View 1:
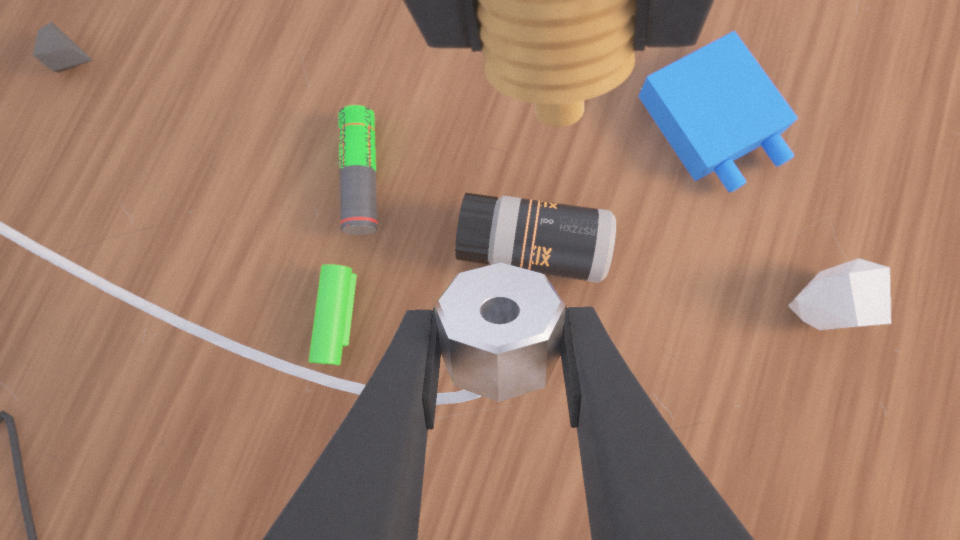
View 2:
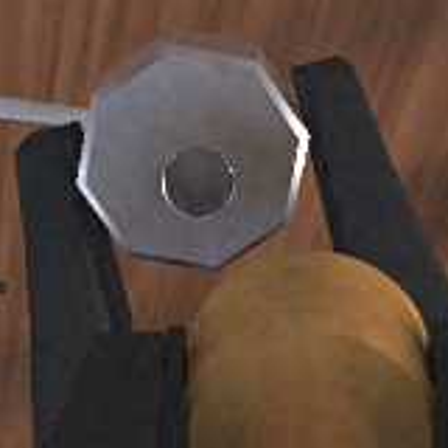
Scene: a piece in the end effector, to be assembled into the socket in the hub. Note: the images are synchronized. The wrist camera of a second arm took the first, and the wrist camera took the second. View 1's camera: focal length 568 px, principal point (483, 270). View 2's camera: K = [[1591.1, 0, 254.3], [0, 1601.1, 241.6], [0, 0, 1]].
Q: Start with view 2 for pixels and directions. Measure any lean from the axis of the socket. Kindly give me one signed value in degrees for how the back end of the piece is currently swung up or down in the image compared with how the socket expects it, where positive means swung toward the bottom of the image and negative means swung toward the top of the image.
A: +10°
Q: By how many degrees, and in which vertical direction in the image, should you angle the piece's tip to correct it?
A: 10° down
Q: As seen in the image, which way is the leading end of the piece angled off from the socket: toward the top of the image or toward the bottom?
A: top
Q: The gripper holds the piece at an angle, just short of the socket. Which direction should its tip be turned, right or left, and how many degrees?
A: Left, 2 degrees
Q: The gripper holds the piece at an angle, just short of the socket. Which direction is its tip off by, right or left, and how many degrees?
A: Right, 2 degrees
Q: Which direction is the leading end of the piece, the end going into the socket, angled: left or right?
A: right
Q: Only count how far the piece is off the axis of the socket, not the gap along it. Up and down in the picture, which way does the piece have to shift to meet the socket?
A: Up
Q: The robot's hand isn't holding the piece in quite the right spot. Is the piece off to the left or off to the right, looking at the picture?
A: It's off to the right.
